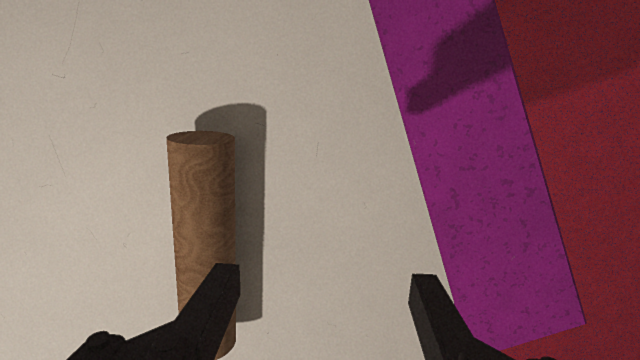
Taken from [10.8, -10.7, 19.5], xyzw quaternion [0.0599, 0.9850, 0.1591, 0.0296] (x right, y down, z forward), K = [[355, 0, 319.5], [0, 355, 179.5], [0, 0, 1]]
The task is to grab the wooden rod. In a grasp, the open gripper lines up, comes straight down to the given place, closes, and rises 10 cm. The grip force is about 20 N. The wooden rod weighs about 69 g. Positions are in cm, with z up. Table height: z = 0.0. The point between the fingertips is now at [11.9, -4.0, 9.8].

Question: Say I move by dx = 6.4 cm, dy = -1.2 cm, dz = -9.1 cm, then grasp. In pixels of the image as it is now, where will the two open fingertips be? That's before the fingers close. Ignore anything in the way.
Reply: [165, 177] and [260, 181]

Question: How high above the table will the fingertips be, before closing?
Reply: 0.8 cm

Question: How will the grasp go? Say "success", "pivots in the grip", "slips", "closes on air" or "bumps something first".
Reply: success

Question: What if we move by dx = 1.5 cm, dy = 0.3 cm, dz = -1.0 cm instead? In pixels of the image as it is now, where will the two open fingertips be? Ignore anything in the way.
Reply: [208, 274] and [361, 282]

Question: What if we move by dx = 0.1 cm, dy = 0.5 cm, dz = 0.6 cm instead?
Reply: [237, 305] and [412, 314]
